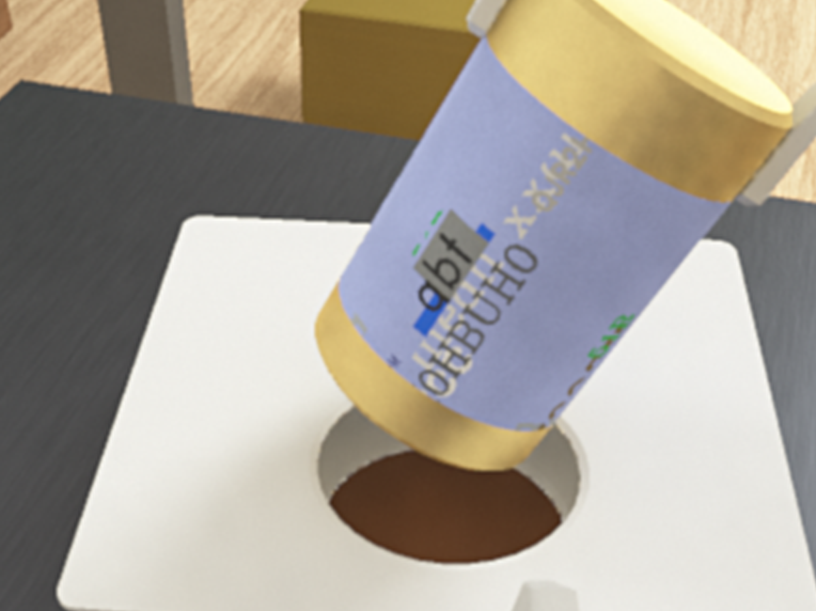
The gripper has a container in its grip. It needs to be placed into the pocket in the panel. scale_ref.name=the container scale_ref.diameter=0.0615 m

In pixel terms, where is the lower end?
(421, 385)

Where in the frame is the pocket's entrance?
(448, 462)

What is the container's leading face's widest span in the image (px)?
236 px

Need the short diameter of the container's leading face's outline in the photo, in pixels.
107 px

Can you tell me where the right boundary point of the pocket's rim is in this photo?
(581, 472)

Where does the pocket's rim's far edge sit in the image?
(453, 377)

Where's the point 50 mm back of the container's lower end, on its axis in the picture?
(538, 217)

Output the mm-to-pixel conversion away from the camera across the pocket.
2.8

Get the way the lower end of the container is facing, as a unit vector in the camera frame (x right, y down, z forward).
[-0.47, 0.69, 0.55]

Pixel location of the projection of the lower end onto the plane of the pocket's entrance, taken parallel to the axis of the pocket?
(418, 436)

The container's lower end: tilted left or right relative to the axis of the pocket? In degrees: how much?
Left, 27.6 deg

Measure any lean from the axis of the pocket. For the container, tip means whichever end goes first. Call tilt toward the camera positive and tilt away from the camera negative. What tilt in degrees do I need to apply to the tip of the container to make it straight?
-10.6°

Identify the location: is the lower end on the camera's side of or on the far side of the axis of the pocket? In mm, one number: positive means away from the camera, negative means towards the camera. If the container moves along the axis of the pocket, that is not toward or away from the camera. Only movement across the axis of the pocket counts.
+8.7

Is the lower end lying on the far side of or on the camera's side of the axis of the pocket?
Far side
